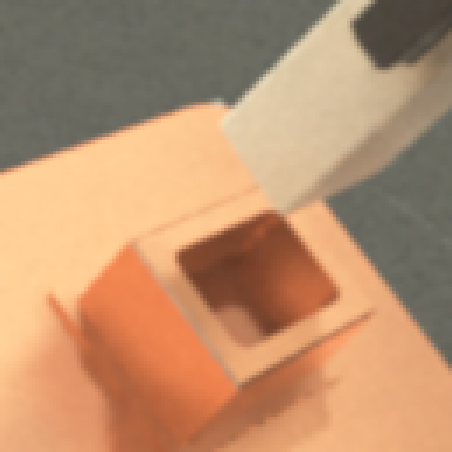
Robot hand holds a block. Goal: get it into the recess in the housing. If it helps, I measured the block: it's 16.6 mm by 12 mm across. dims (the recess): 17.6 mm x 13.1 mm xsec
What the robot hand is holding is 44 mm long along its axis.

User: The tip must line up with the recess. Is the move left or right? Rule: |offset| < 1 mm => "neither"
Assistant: Right
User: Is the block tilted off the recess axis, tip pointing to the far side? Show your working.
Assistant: If it were straight, the block would be seen about 52° from end-on
It's seen about 45° from end-on
Its tail end leans 52 - 45 = 7° to the near side, so its tip points to the far side
Answer: Yes
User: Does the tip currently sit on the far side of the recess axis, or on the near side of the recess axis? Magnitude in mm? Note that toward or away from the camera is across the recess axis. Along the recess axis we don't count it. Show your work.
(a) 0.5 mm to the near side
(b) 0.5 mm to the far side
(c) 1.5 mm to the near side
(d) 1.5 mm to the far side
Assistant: Tip at (301, 148), recess at (260, 276)
Gap along the axis ≈ 15.2 mm
Pushed straight in, it lands at (224, 231)
Its miss has a component of 9.7 px to the far side
Scale that way ≈ 6.41 px/mm
Offset = 9.7 / 6.41 = 1.5 mm
Answer: d
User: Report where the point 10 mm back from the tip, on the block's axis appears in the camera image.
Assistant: (352, 99)
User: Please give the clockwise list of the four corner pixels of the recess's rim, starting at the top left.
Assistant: (168, 253), (276, 205), (346, 297), (242, 353)
